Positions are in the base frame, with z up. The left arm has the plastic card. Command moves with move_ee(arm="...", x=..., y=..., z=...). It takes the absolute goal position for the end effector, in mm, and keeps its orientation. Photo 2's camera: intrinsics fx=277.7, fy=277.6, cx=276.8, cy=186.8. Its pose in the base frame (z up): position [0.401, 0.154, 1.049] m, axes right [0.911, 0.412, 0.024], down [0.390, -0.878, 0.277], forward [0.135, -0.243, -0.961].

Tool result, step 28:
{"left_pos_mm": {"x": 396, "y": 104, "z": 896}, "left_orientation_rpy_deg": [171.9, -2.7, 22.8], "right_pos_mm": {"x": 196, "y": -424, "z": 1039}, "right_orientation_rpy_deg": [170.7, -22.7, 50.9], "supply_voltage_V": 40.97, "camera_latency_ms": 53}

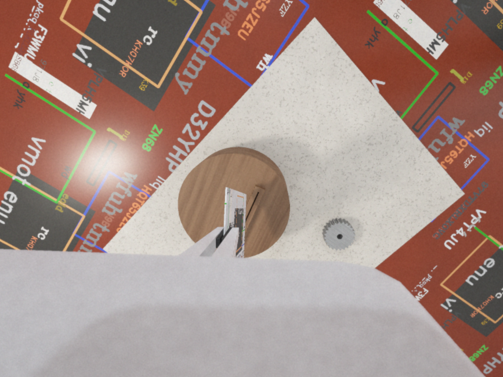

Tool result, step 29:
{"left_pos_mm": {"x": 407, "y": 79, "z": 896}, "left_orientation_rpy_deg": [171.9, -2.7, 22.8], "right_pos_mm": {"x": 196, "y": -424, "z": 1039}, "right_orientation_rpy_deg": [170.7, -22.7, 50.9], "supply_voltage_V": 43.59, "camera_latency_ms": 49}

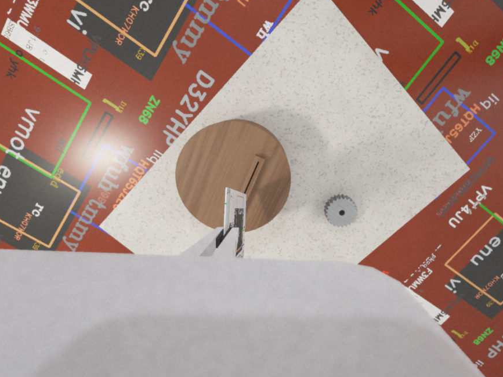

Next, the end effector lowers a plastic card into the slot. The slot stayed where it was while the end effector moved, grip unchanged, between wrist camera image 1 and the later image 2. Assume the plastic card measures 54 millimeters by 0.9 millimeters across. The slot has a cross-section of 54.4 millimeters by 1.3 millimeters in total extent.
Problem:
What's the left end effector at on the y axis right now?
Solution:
79
